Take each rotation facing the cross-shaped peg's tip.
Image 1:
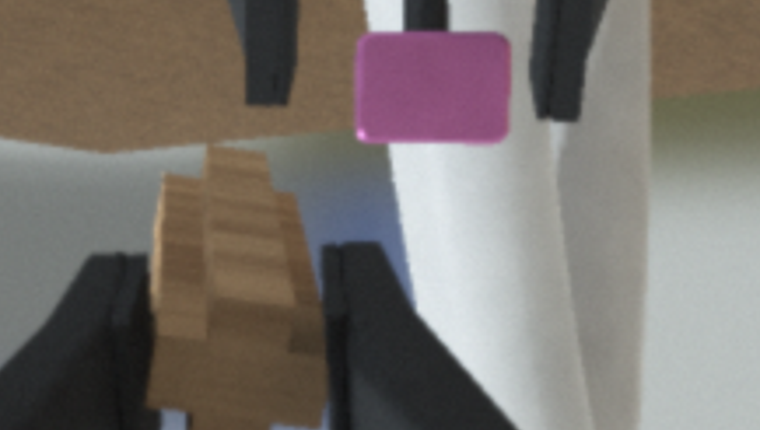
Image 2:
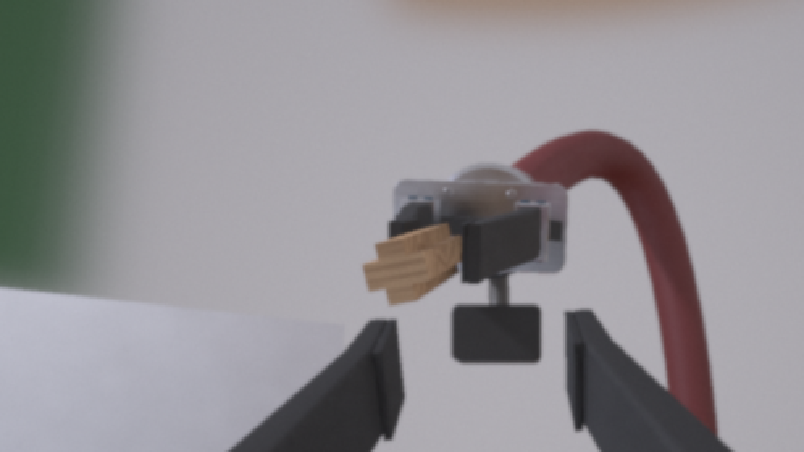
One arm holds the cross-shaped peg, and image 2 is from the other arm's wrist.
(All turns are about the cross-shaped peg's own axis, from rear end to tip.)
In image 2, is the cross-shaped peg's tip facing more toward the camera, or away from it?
Toward
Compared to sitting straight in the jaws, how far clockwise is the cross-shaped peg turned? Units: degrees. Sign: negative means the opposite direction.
-13
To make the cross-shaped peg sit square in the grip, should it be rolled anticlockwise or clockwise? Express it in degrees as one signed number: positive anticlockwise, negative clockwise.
-13
